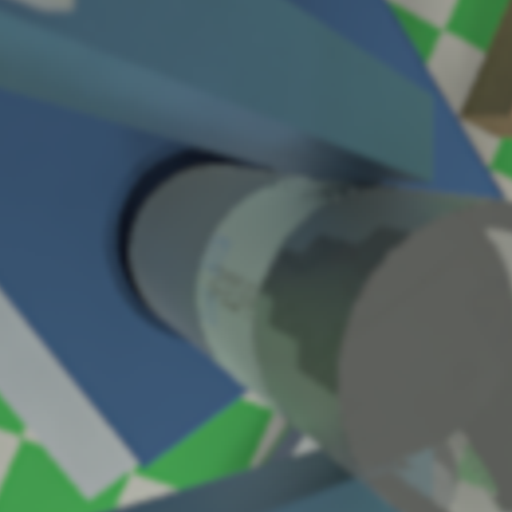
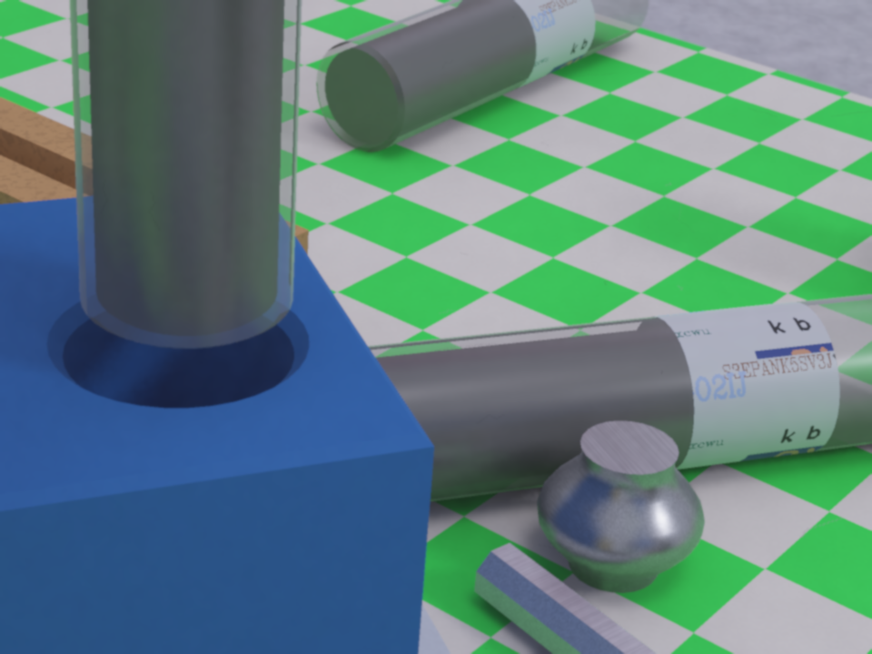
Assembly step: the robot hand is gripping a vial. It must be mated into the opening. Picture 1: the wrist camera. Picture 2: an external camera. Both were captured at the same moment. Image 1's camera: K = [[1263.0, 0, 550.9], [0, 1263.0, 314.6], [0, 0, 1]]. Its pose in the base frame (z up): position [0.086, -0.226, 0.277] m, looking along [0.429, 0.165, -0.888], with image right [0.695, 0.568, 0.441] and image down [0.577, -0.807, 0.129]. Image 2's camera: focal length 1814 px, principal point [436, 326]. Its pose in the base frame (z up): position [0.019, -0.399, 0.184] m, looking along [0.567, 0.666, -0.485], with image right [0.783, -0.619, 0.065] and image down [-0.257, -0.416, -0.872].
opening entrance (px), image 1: [214, 240]
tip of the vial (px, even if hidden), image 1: [219, 251]
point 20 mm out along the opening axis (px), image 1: [240, 250]
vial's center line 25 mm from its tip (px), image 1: [253, 266]
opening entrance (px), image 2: [179, 339]
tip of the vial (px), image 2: [187, 301]
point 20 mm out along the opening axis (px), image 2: [178, 207]
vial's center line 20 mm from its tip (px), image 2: [187, 165]
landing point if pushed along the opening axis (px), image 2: [187, 343]
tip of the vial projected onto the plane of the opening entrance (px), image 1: [211, 248]
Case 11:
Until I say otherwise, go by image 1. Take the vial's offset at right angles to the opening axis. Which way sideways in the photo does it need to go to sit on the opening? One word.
right
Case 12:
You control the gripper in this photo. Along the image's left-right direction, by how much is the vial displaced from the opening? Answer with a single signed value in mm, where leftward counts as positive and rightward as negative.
+0.6 mm
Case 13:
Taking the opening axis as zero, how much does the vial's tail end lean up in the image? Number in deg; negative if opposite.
0
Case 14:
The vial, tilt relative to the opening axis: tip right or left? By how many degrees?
0°
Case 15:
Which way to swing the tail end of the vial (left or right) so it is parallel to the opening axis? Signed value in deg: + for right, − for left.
0
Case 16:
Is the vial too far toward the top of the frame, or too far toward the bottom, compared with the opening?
Too far toward the bottom
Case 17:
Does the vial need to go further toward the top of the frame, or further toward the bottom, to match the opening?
Further toward the top
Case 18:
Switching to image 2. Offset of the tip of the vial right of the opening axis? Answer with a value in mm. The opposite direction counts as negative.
1.1
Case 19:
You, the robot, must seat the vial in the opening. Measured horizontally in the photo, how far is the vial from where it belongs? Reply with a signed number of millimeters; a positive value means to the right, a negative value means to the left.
+1.1 mm
